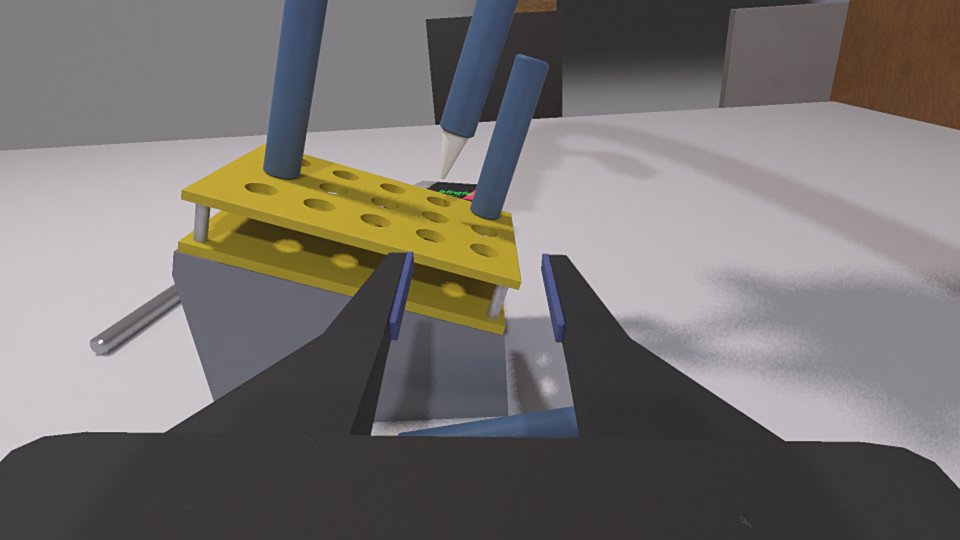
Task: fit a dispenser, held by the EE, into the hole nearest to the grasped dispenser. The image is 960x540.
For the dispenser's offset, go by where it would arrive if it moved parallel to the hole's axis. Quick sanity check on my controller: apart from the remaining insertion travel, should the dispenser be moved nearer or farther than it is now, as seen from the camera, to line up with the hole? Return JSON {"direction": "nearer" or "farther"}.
{"direction": "nearer"}

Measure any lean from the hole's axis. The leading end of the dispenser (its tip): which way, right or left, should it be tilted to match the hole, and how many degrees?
Right, 2°

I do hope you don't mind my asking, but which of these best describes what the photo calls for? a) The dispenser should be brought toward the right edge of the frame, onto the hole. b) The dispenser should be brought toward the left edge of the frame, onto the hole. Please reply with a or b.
a

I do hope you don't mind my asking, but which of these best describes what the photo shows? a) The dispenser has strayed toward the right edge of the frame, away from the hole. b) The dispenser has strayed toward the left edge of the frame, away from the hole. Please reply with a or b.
b

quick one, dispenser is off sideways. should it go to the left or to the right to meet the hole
to the right
